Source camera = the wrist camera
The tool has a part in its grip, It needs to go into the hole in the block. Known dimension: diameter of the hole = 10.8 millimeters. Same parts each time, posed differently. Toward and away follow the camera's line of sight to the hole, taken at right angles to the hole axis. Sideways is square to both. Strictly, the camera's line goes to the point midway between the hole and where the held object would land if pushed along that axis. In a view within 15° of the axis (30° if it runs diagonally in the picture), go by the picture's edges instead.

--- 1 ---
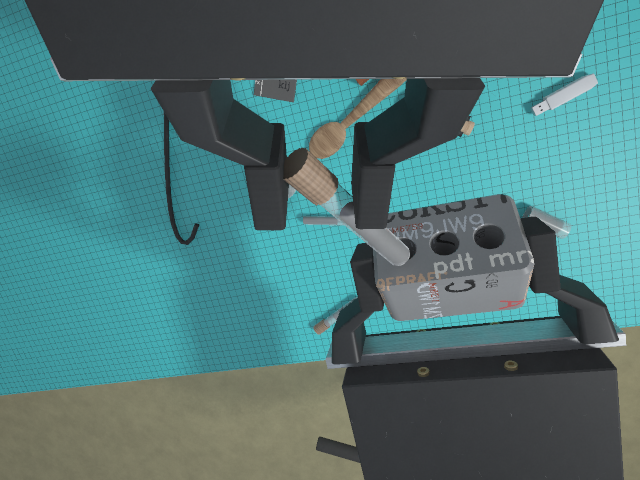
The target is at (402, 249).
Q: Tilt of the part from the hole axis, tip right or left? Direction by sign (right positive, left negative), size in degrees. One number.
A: 20.7
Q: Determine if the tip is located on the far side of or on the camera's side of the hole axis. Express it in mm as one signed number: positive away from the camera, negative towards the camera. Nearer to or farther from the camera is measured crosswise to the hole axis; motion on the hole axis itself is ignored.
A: -4

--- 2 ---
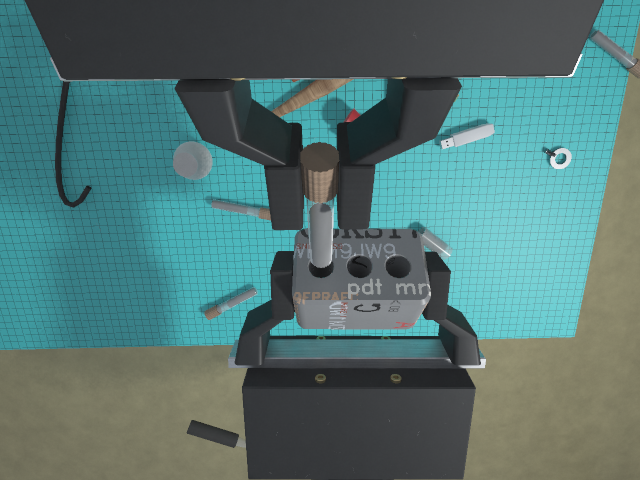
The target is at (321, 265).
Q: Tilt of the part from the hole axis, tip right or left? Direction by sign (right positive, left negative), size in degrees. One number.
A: 0.0
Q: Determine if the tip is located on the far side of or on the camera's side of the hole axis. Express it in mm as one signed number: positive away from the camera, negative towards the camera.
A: 0

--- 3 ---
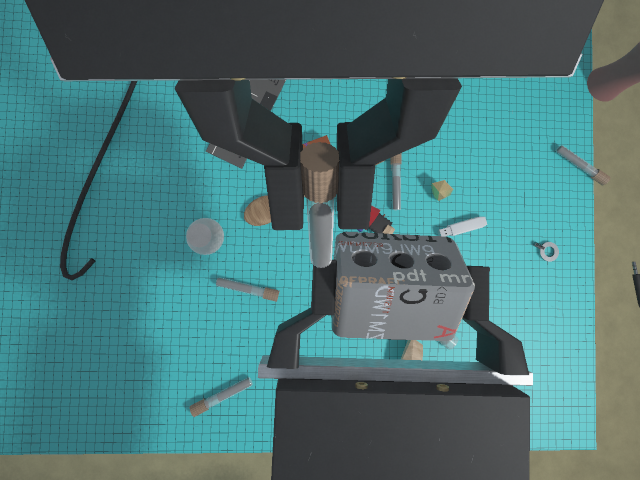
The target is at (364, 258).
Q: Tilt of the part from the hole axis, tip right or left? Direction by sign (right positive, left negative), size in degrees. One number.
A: 1.0
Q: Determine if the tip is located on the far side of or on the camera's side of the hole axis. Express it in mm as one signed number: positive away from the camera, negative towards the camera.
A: -9

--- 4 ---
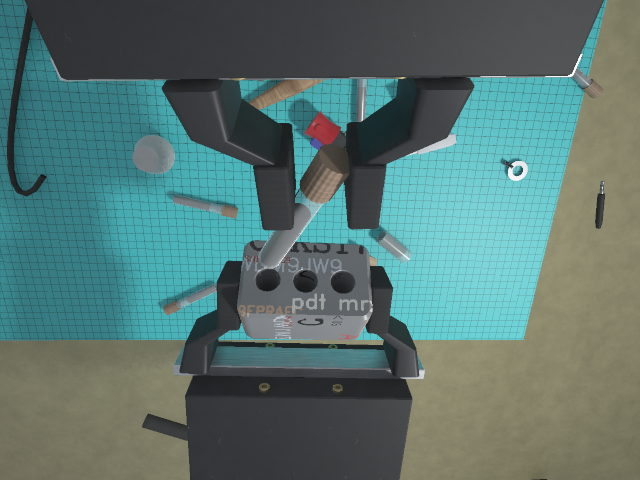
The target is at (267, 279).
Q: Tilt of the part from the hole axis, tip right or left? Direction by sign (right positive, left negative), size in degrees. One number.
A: -20.8
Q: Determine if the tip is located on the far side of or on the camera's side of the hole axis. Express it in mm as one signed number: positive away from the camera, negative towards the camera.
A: 2

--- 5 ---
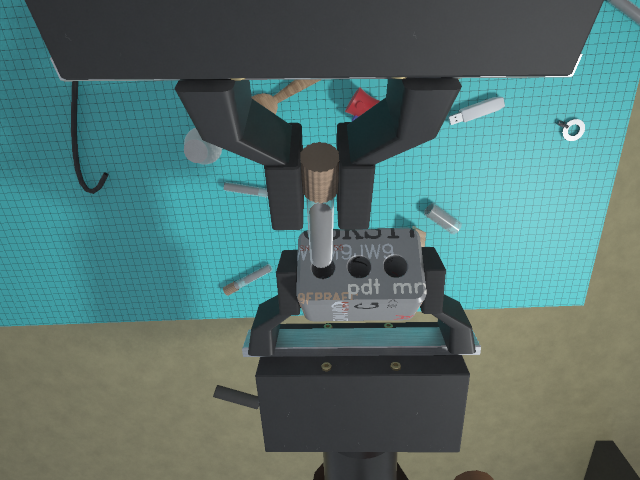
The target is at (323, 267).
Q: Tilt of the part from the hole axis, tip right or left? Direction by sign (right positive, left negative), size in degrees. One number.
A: -3.7
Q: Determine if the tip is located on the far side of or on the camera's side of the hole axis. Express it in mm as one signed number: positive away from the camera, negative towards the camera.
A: -3

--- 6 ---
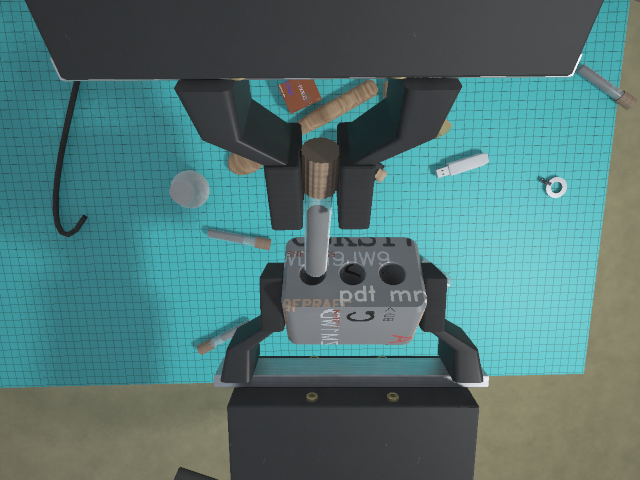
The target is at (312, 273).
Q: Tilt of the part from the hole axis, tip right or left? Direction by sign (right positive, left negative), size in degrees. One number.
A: -2.4
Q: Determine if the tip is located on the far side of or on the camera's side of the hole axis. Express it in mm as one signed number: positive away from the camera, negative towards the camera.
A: 0

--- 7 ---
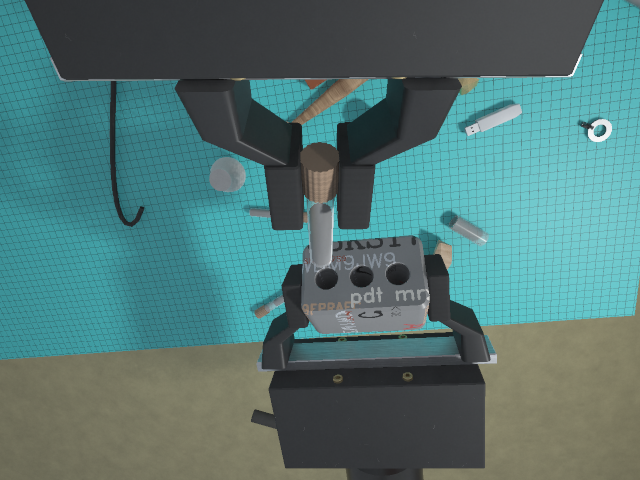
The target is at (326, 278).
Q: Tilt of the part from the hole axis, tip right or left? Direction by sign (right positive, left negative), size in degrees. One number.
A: -9.8
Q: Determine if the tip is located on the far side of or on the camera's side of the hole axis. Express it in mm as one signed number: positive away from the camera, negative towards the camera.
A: -2

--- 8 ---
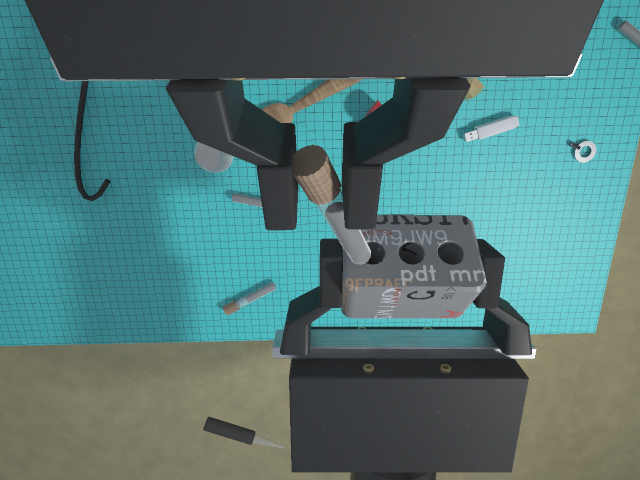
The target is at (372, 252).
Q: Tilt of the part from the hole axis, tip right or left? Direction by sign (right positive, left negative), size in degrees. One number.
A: 17.9
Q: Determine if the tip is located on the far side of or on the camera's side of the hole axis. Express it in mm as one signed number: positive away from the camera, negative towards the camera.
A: -3
